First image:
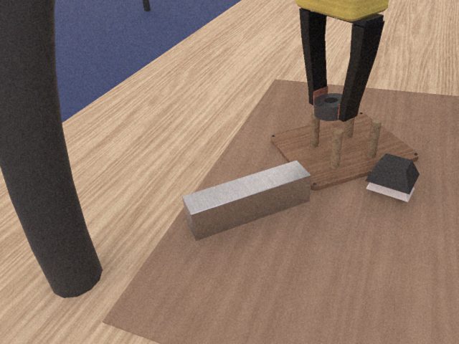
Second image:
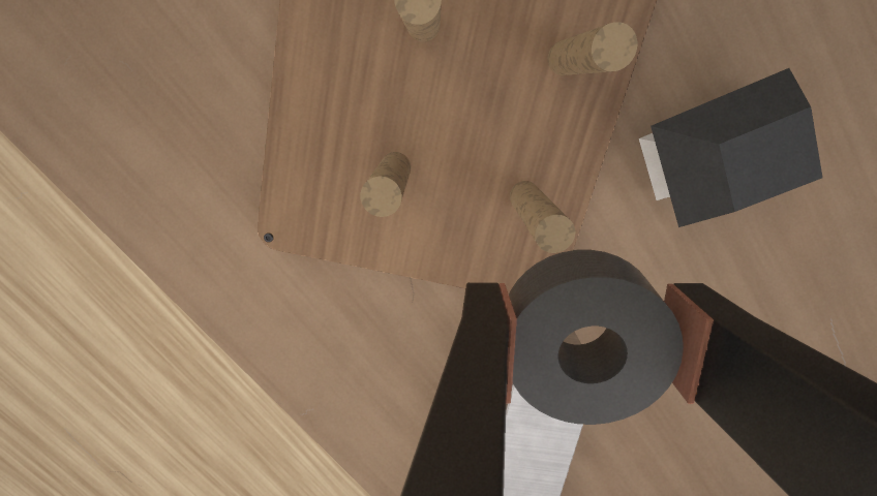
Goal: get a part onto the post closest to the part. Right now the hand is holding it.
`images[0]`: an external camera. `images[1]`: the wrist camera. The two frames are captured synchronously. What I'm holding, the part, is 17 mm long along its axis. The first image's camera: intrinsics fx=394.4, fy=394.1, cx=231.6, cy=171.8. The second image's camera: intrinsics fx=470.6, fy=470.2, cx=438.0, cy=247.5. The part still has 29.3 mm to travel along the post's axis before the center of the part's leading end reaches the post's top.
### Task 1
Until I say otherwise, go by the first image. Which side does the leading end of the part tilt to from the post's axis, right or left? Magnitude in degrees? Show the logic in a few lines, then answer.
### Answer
Leading end at (331, 113)
10 mm back along its center line: (331, 105)
If it were straight, that would be at (332, 105)
The difference has a component of 0.8 px left
At about 0.89 px/mm, that's 0.8 / 0.89 = 0.9 mm
Its rear end leans asin(0.9 / 10) = 5° that way, so its leading end points right
So: 5° right
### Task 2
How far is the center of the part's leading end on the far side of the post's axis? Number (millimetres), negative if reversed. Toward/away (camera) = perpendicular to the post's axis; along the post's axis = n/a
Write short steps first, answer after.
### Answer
The first image: leading end at (331, 113), post at (338, 130)
The second image: leading end at (578, 319), post at (555, 234)
Let g be the gap along the axis, d the offset away from the first image's camera, and s the offset to the right in the first image
s ≈ -9.6 mm
In the first image it looks 19.6 mm out along the axis: 0.86 g + 0.52 d + 0.01 s = 19.6
In the second image it looks 21.3 mm out along the axis: 0.38 g - 0.92 d - 0.06 s = 21.3
Solving: g = 29.2 mm, d = -10.5 mm
So: -10.5
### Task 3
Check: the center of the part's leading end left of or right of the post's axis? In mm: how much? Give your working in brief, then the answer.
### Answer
Leading end at (331, 113), post at (338, 130)
Gap along the axis ≈ 29.3 mm
Pushed straight on, it lands at (329, 134)
Its miss has a component of 8.1 px left
Scale that way ≈ 0.85 px/mm
Offset = 8.1 / 0.85 = 9.5 mm
So: 9.5 mm left
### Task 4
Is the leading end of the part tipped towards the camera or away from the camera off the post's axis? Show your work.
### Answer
If it were straight, the part would be seen about 61° from end-on
It's seen about 64° from end-on
Its rear end leans 64 - 61 = 3° away from the camera, so its leading end points towards the camera
So: towards
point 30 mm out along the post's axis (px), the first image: (340, 109)
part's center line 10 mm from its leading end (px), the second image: (586, 339)
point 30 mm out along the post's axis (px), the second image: (583, 270)
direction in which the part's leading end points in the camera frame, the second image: [0.09, -0.35, 0.93]
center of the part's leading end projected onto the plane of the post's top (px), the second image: (552, 276)
